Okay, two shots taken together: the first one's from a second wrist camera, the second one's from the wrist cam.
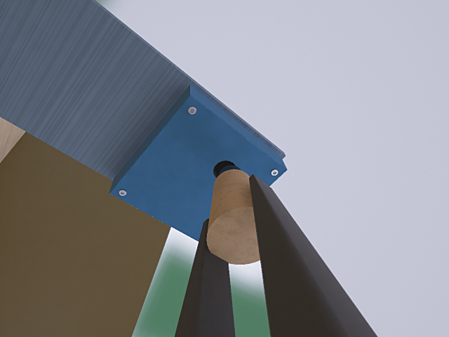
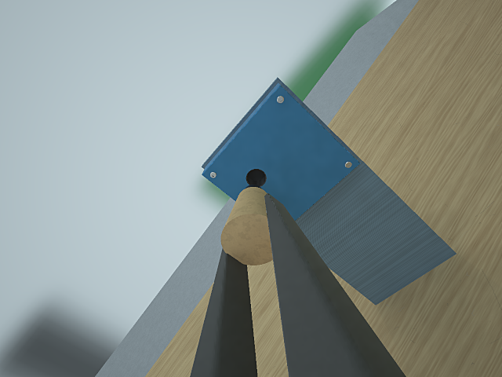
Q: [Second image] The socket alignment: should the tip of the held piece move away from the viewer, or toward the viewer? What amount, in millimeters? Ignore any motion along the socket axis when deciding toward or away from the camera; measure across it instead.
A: toward, 5 mm

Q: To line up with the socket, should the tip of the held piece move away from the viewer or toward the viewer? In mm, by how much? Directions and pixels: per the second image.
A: toward, 5 mm

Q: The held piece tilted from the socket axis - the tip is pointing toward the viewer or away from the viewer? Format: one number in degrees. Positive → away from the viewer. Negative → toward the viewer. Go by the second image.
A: -2.0

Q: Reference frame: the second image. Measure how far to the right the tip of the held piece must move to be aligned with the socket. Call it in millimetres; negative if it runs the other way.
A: 2

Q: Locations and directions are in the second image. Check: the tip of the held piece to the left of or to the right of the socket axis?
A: left
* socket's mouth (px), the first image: (225, 170)
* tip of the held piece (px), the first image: (230, 174)
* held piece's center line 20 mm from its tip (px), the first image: (235, 197)
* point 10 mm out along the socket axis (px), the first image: (227, 181)
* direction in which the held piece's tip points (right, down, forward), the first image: [-0.10, -0.50, 0.86]
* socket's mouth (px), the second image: (256, 178)
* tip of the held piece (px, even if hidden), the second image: (253, 192)
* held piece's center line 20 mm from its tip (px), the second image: (253, 209)
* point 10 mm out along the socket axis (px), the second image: (256, 184)
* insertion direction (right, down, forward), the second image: [0.04, -0.42, 0.91]
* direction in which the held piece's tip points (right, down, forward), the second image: [0.04, -0.45, 0.89]
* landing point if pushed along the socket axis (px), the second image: (253, 185)
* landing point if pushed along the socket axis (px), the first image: (228, 163)
